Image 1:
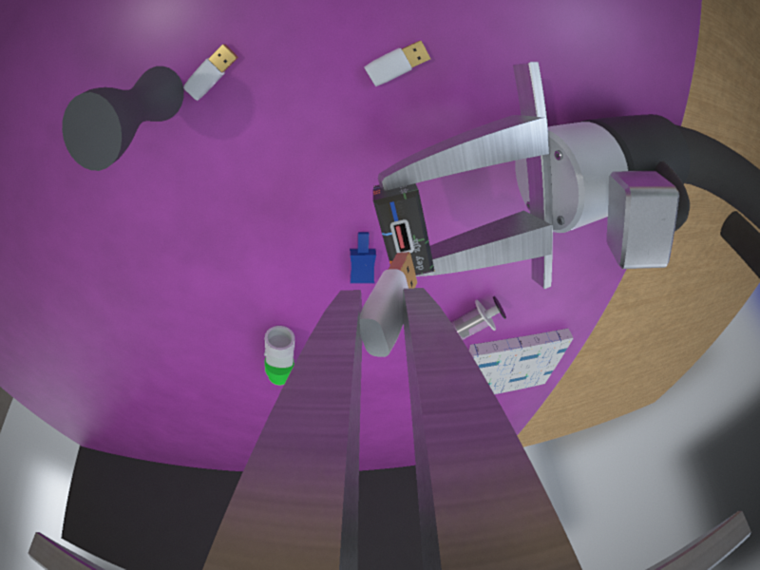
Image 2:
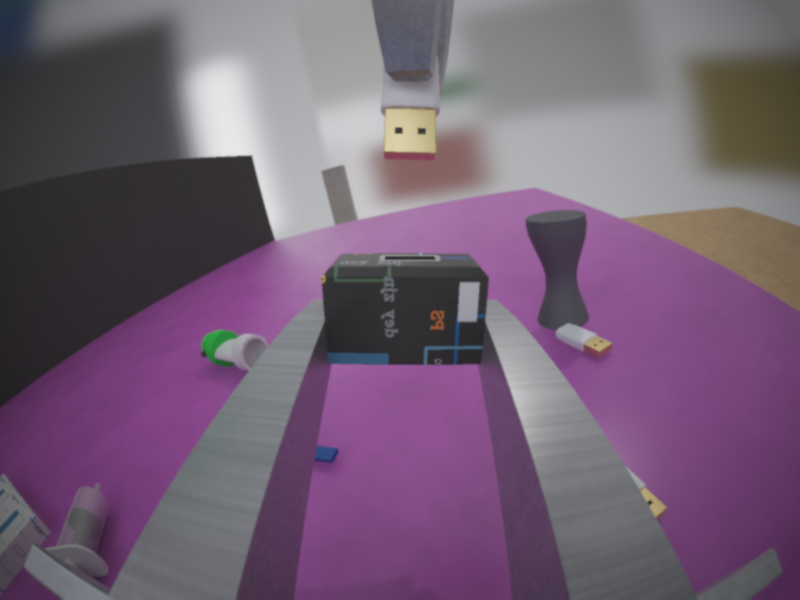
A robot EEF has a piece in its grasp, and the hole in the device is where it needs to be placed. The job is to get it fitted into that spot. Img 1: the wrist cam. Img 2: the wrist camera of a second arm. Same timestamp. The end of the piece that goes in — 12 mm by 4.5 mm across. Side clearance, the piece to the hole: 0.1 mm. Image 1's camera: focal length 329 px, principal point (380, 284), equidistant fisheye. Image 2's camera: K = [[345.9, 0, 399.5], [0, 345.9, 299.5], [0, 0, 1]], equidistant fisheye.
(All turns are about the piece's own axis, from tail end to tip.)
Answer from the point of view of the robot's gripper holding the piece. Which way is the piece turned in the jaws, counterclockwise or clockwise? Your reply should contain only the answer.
Counterclockwise

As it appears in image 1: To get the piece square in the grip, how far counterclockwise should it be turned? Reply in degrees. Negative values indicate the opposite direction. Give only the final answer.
-14

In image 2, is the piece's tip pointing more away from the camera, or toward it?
Toward

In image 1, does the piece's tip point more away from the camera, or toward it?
Away

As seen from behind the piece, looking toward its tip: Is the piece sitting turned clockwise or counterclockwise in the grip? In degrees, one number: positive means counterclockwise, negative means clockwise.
14

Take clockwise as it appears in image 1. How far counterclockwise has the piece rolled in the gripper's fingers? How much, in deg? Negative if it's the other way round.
14
